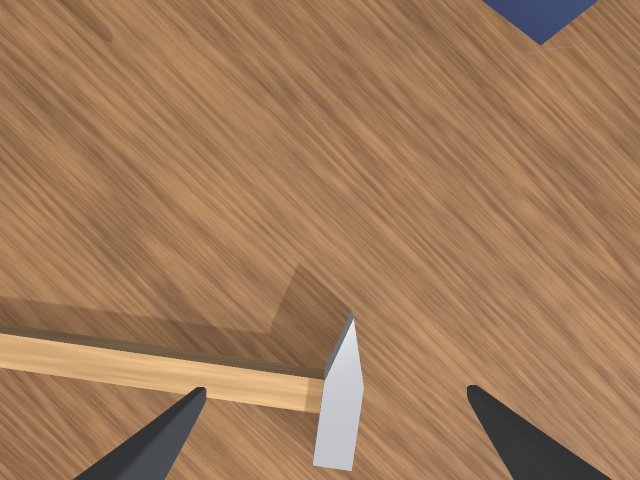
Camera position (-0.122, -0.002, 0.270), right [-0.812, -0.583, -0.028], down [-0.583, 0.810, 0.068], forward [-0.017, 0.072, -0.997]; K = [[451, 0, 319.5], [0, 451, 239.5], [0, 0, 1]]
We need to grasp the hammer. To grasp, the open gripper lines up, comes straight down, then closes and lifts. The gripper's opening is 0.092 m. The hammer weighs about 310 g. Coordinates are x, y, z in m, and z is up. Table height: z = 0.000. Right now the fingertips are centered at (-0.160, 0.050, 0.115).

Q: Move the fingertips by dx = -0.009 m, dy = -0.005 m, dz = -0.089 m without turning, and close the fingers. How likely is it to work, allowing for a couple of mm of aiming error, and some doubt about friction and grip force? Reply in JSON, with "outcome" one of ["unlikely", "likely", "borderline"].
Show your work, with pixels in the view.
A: Open fingertips: (270, 330) and (437, 328)
Their height above the table: 0.026 m
Way in: clear.
Between the pads: nothing. They close 0.003 m short of it.
Answer: {"outcome": "unlikely"}
